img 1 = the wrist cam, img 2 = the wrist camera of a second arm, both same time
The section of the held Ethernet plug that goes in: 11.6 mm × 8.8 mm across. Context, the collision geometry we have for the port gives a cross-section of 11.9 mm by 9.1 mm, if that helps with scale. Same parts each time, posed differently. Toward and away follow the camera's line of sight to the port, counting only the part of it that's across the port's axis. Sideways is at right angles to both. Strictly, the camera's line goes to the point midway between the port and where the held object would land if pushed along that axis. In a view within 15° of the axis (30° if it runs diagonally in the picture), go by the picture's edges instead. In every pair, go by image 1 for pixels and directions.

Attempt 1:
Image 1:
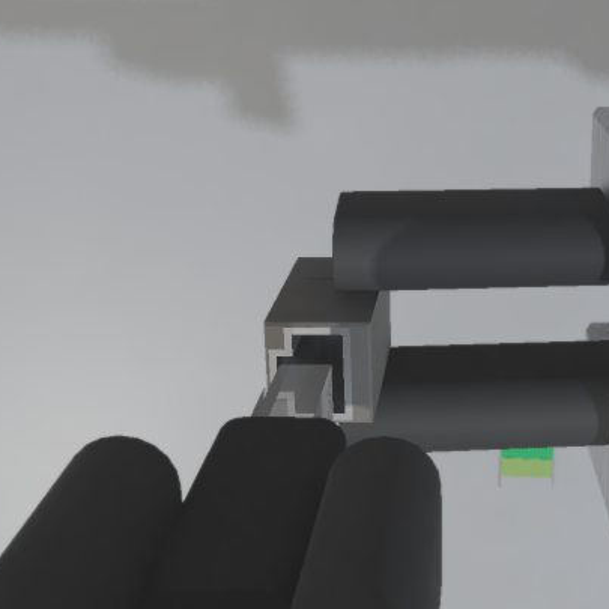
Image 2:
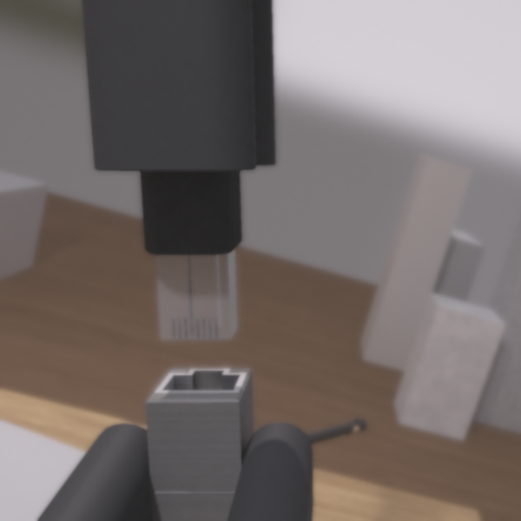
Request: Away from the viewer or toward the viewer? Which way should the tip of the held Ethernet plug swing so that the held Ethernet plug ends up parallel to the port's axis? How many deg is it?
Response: 0°

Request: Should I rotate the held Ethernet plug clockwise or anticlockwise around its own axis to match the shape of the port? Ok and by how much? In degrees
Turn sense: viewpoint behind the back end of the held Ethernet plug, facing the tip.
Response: 0°

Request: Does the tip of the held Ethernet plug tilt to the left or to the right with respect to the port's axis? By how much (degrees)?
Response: 0°

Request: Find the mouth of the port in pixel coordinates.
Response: (318, 374)

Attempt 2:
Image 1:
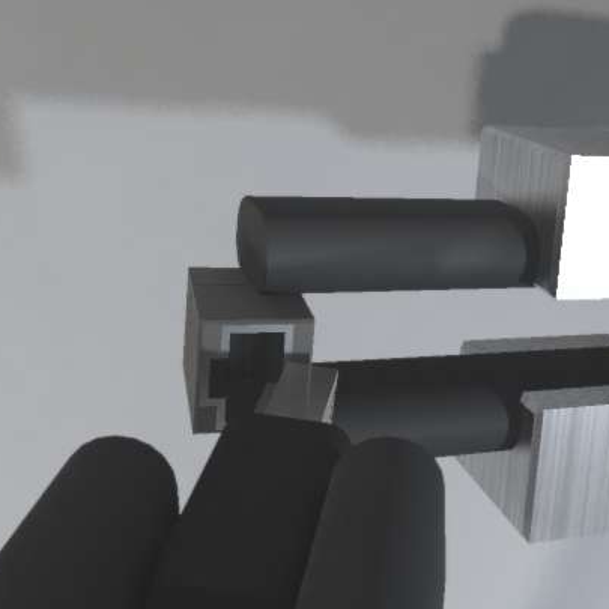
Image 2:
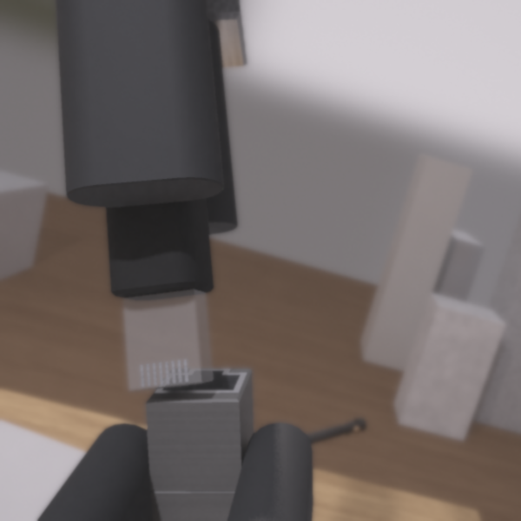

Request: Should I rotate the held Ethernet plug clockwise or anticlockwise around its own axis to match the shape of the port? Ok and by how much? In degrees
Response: Anticlockwise, 2°

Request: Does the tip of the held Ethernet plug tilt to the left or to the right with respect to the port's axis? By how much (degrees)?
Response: Right, 20°

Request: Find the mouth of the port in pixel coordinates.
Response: (254, 377)

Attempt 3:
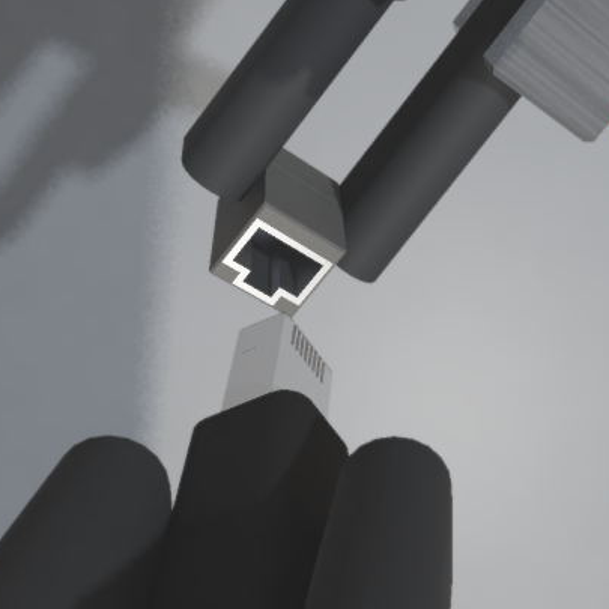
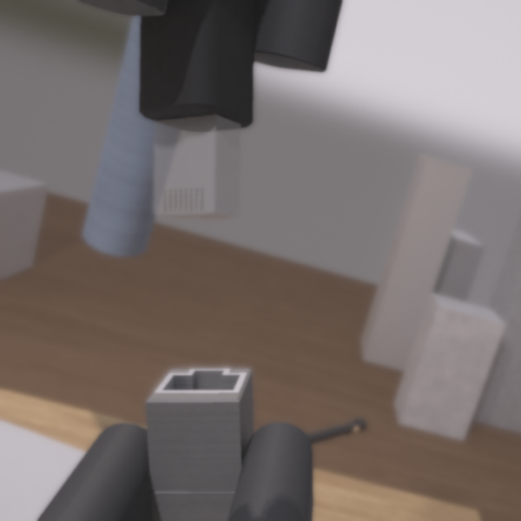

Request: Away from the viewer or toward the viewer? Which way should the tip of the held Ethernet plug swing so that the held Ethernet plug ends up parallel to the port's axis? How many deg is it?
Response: Away, 8°

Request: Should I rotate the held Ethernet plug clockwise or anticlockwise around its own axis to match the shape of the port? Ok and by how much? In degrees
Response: Anticlockwise, 24°

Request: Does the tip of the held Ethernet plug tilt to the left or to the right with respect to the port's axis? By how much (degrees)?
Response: Right, 7°

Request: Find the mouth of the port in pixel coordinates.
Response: (278, 262)

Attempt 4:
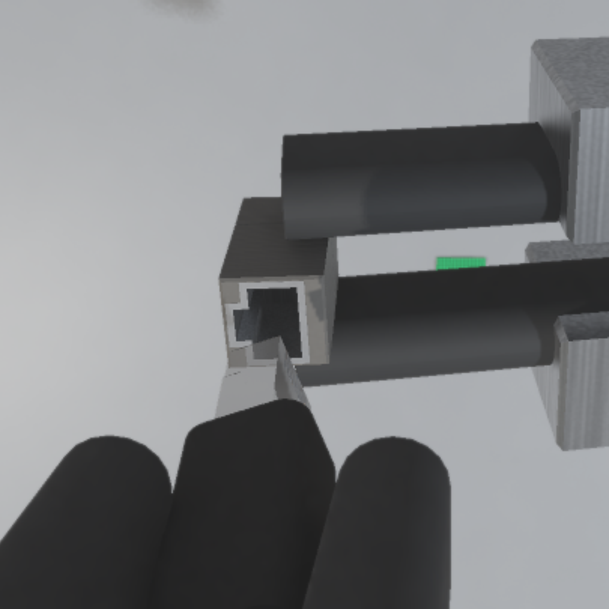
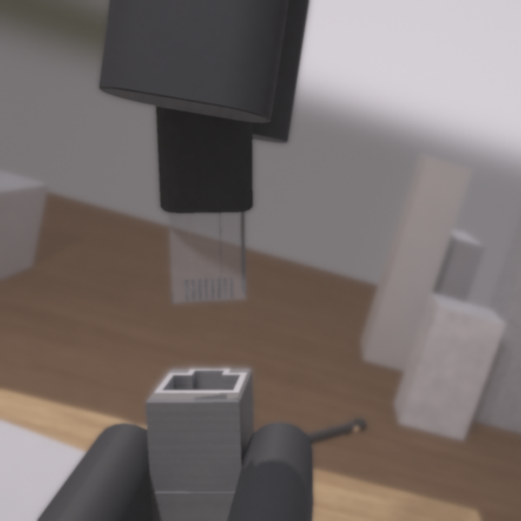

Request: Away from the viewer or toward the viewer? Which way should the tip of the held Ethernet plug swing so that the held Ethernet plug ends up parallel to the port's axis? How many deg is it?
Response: Toward, 2°

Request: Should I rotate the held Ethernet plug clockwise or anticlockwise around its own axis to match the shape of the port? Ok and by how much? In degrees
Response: Clockwise, 16°

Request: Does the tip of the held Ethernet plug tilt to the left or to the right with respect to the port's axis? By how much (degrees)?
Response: Left, 2°

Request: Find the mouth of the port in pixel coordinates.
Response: (275, 323)
